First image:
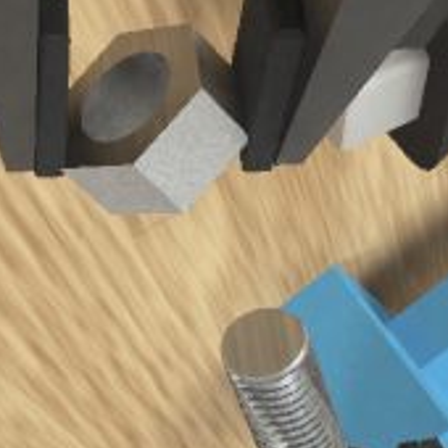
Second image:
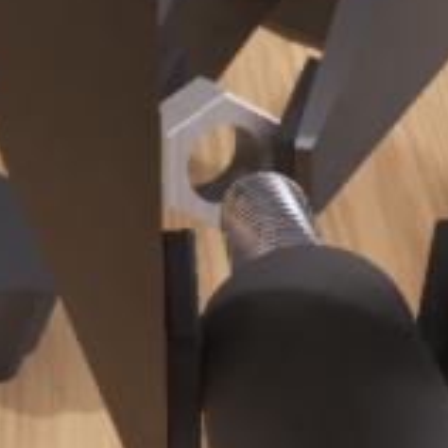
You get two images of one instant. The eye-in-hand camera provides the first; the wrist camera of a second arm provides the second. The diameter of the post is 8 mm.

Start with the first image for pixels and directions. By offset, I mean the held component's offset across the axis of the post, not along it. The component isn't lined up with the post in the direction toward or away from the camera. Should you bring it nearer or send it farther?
Nearer

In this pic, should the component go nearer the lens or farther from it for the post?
Nearer

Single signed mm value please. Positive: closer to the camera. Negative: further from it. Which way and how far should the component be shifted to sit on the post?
3.0

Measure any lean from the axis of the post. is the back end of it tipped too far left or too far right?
left

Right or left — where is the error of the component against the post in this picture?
Left

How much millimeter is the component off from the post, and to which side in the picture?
1.0 mm to the left
